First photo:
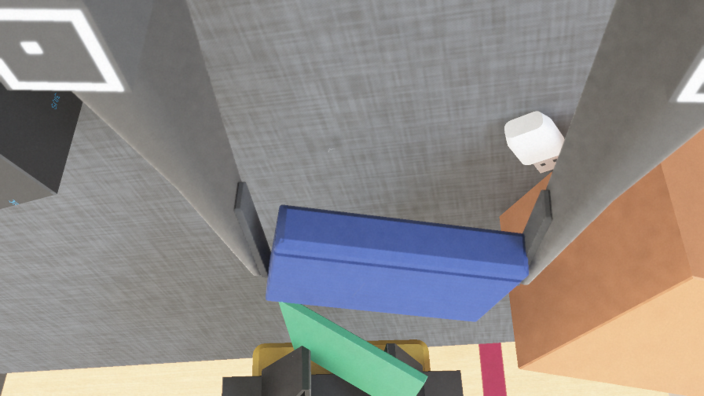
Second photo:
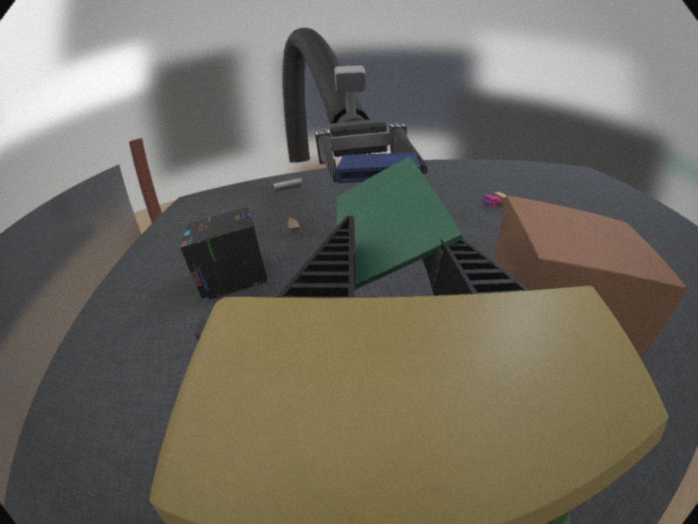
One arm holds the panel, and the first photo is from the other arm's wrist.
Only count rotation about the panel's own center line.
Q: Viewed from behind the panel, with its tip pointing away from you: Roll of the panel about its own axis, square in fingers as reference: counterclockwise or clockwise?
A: Counterclockwise

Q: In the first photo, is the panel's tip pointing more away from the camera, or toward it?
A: Toward
